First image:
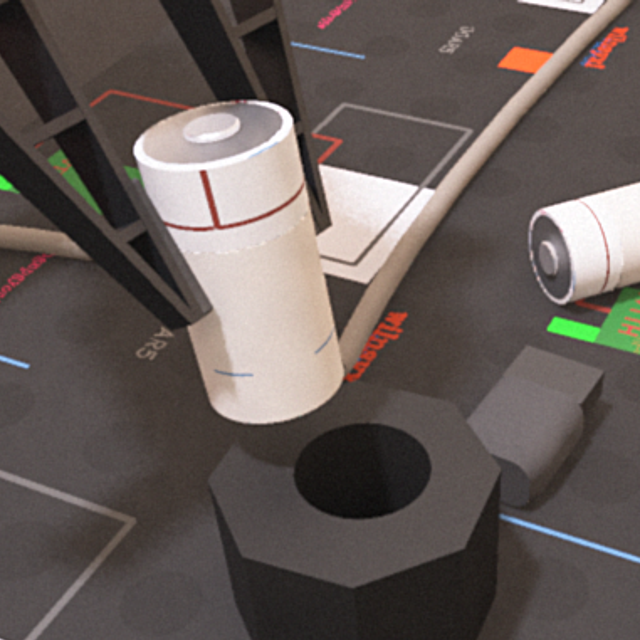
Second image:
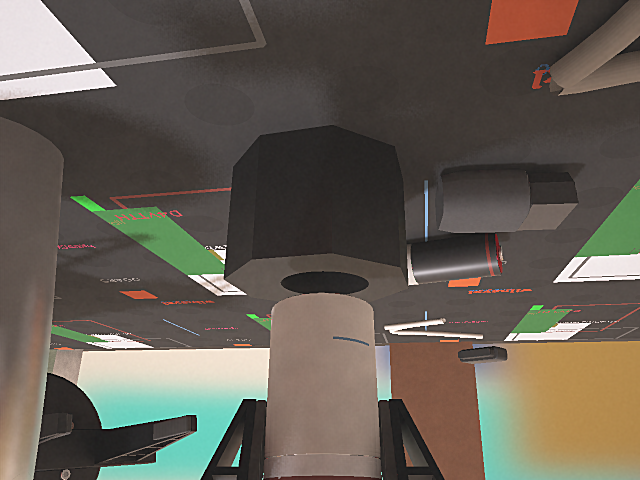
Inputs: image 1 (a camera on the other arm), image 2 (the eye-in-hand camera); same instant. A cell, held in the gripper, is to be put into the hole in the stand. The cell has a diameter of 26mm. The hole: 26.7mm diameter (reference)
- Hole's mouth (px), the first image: [362, 469]
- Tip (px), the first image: [276, 383]
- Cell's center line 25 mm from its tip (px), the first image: [247, 267]
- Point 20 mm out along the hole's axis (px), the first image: [355, 389]
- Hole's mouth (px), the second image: [324, 284]
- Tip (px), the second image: [322, 311]
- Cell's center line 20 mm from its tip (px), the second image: [322, 390]
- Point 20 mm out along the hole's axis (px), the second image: [324, 351]
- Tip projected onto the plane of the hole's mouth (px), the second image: [323, 264]
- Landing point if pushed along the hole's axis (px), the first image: [283, 432]
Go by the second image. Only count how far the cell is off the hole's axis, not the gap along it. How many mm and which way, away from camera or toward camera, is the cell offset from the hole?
19.4 mm toward the camera.
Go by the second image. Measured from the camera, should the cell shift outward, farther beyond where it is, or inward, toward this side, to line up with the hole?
Outward
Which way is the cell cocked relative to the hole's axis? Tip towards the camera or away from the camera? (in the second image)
Away
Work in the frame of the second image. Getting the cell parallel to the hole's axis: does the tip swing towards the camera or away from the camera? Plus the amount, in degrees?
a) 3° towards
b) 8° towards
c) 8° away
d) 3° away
b
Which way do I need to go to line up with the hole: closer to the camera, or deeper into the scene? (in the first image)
Closer to the camera.
